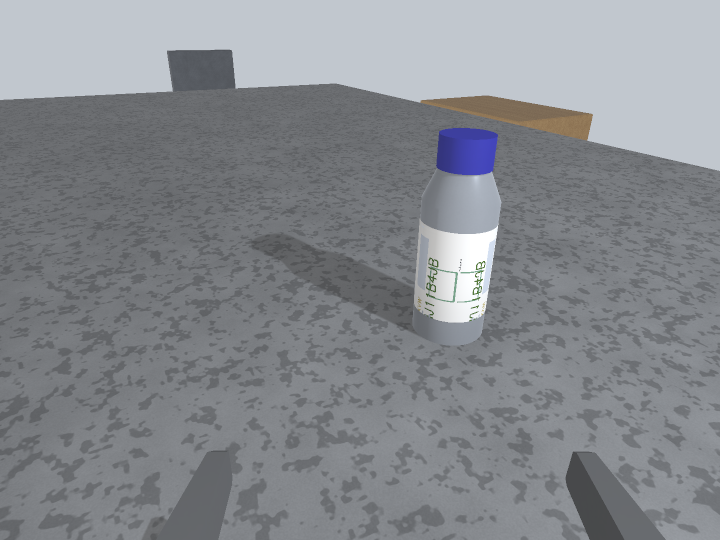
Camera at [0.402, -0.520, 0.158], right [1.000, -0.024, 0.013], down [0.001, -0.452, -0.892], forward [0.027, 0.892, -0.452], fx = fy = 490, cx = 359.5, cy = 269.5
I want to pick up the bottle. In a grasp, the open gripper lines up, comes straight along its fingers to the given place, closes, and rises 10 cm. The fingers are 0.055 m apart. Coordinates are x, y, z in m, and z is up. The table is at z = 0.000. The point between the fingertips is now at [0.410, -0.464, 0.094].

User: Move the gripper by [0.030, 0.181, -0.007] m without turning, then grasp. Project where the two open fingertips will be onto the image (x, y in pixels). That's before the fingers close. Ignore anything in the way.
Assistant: [368, 181] and [478, 182]

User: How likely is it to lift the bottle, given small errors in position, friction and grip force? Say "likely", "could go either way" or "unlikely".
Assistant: unlikely
